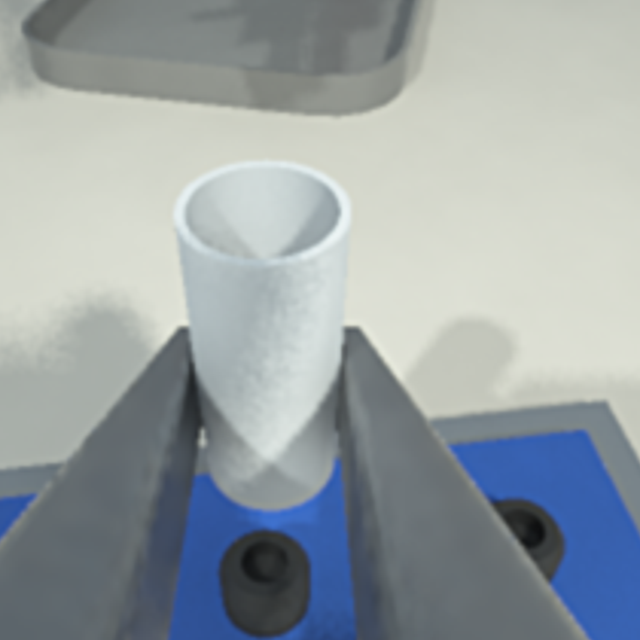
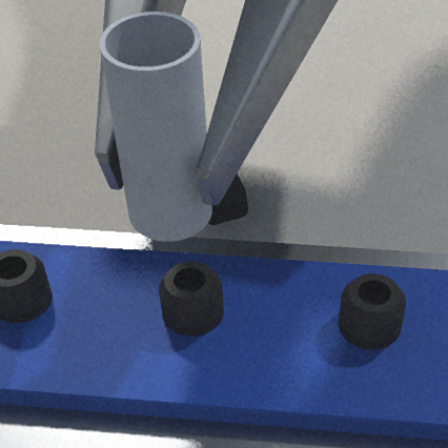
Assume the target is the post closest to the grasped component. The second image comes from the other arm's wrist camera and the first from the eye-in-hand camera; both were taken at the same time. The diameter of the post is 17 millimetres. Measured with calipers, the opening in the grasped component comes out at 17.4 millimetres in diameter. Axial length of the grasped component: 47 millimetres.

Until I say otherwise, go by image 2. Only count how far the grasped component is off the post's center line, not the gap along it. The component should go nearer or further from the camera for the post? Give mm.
Further, 2.4 mm.
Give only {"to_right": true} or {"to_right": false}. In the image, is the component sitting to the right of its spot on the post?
{"to_right": false}
